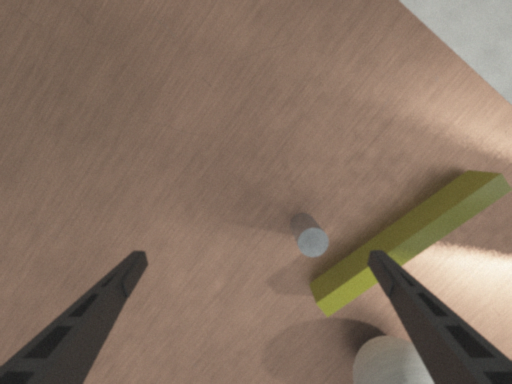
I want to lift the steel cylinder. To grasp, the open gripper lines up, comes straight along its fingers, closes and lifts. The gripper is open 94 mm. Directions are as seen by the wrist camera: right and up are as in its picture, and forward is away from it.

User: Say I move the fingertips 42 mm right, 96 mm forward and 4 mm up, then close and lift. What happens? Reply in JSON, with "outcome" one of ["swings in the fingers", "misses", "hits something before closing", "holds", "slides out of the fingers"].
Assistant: {"outcome": "holds"}

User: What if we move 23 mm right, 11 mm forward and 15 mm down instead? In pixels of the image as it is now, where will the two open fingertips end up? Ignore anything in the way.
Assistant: (207, 283) and (407, 283)

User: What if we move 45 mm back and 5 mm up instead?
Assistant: (61, 290) and (457, 289)
